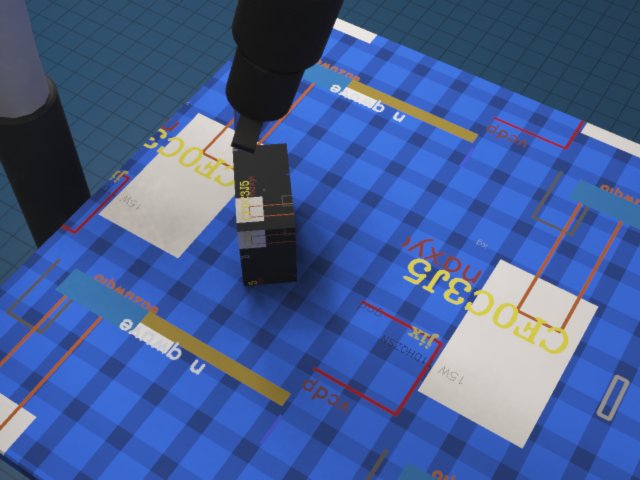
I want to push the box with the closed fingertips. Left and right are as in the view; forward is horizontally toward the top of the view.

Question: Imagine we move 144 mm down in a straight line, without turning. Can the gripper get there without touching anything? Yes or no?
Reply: No
